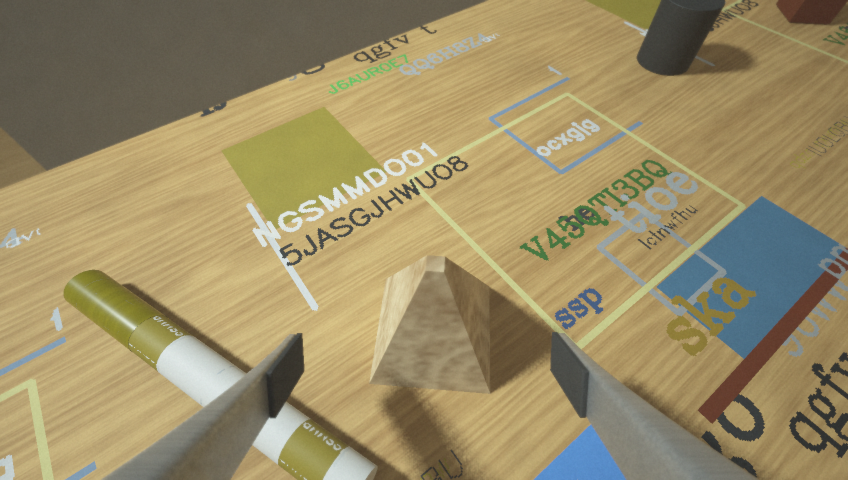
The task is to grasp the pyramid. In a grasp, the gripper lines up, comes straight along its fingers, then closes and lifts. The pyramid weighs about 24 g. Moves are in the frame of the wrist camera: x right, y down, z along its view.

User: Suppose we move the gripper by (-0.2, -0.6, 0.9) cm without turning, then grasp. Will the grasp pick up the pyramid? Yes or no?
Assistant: No
